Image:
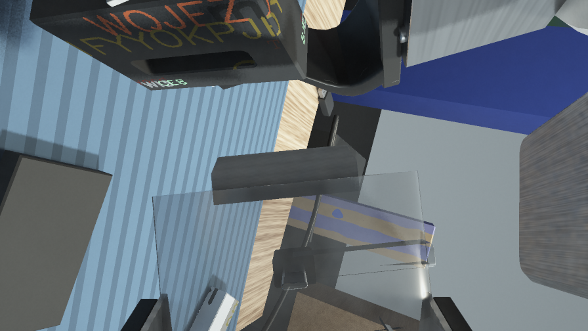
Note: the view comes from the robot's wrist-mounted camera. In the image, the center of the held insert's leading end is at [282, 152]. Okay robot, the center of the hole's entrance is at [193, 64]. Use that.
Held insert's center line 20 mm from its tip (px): [291, 243]
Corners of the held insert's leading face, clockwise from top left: [216, 157], [348, 144], [342, 147], [222, 159]
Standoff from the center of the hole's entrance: 23.4 mm
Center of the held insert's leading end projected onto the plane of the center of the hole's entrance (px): [287, 52]
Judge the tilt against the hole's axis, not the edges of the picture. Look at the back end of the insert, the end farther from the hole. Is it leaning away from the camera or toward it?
Away
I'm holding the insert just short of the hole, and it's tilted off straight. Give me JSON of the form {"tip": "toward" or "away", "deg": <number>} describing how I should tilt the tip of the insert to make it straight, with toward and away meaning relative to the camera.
{"tip": "away", "deg": 6}
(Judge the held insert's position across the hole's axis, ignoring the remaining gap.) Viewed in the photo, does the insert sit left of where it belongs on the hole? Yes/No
No
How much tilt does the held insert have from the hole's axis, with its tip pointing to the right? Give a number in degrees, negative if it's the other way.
-9
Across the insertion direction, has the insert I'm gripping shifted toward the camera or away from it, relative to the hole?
It has shifted toward the camera.
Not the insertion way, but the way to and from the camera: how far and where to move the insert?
12.3 mm farther from the camera
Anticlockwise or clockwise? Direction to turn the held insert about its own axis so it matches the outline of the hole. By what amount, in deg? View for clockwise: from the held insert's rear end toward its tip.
16° anticlockwise
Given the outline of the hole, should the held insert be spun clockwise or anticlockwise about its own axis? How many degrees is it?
16° anticlockwise
